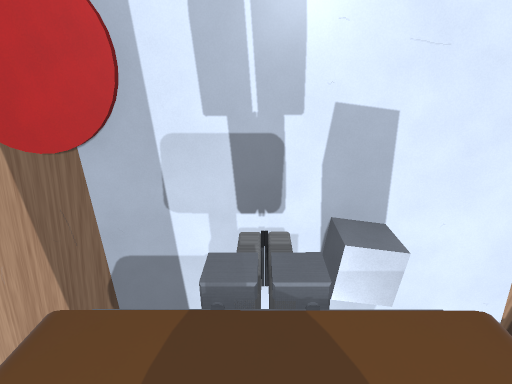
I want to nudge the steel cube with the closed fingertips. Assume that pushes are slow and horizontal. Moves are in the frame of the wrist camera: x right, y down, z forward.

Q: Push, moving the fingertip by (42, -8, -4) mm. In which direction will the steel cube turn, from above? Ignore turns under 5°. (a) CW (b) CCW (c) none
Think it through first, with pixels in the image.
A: The push goes from (264, 248) to (341, 235).
In the image, it goes mostly right.
The center of mass is at (359, 259).
The push's line passes above the center of mass.
Pushing right, above the center of mass, turns it clockwise.
Answer: a

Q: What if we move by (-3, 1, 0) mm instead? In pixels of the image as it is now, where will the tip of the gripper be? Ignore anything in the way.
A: (258, 250)

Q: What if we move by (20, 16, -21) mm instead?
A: (307, 289)

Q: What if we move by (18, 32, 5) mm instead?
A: (296, 303)
